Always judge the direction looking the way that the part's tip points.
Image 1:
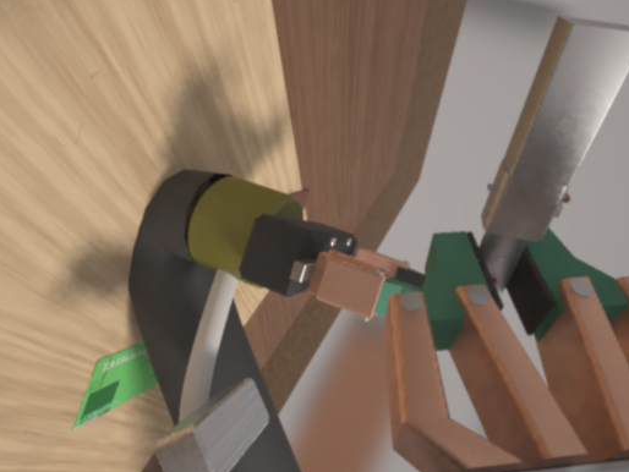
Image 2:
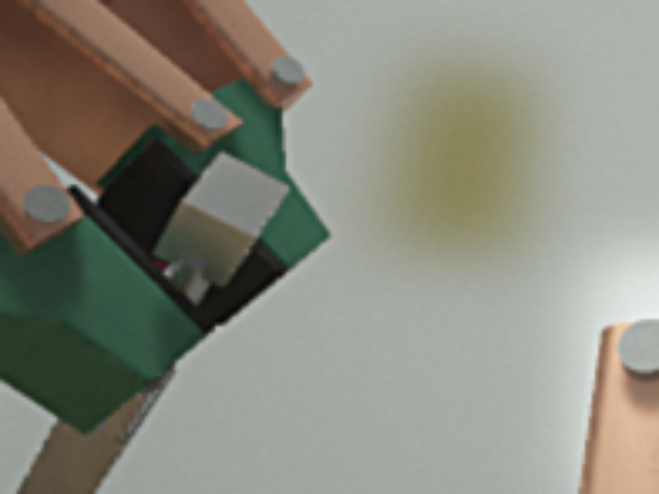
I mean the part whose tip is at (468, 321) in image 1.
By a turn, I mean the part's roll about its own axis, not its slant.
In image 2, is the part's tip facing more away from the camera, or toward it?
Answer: Toward

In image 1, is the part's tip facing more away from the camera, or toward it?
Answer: Away

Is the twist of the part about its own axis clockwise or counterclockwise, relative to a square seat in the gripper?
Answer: Clockwise
